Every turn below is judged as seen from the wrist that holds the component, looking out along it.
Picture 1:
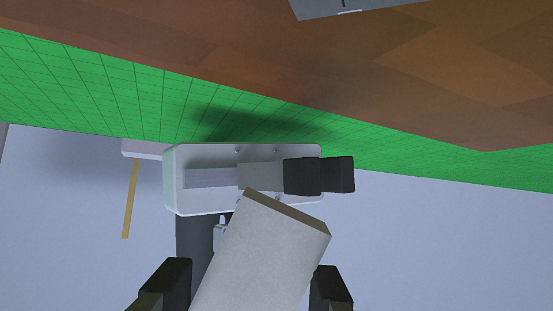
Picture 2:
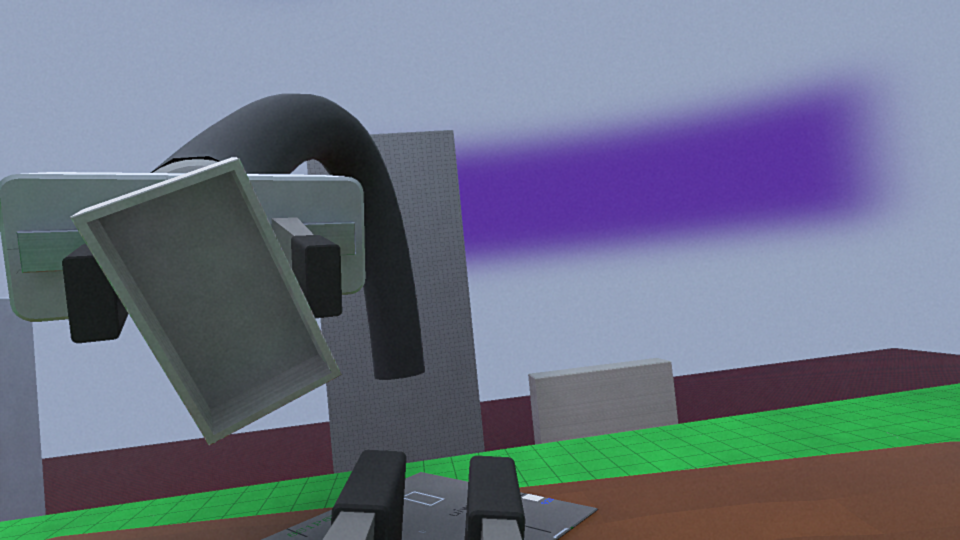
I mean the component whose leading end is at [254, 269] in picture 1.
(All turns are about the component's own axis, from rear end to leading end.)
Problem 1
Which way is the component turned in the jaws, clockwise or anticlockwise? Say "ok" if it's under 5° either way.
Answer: clockwise
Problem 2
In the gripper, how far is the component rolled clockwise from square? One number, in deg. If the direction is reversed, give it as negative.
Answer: 21
